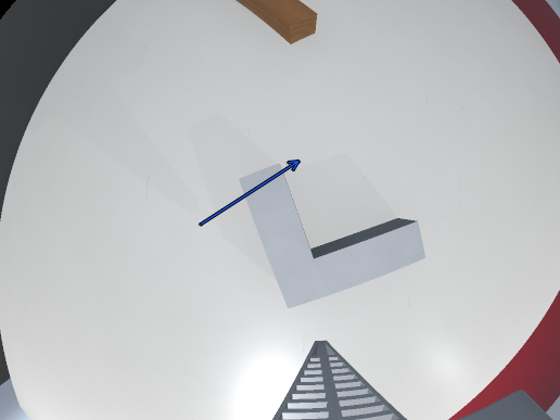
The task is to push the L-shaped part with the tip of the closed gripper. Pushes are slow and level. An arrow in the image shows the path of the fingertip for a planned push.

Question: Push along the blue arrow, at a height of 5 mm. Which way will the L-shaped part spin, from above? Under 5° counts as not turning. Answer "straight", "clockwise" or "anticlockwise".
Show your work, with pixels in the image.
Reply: The push goes from (200, 224) to (298, 161).
In the image, it goes mostly right.
The center of mass is at (323, 243).
The push's line passes above the center of mass.
Pushing right, above the center of mass, turns it clockwise.
Answer: clockwise
